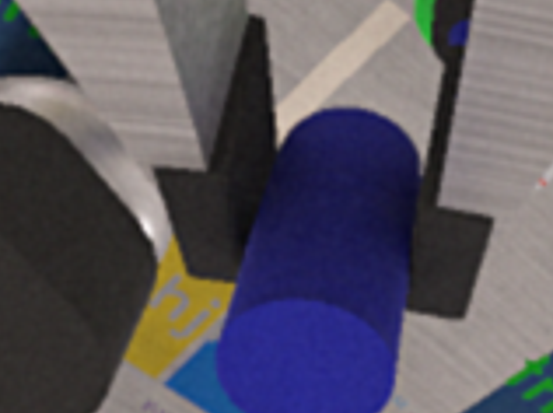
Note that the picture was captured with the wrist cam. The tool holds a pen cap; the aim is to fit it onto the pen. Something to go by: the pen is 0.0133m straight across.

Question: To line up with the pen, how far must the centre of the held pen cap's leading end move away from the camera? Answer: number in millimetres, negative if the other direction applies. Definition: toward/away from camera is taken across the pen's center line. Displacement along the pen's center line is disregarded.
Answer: -4
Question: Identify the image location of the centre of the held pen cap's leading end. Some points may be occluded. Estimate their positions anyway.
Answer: (349, 167)
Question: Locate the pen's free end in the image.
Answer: (469, 59)
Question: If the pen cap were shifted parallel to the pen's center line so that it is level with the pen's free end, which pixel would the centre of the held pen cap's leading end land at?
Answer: (382, 63)
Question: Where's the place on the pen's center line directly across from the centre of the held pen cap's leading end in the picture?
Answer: (451, 162)
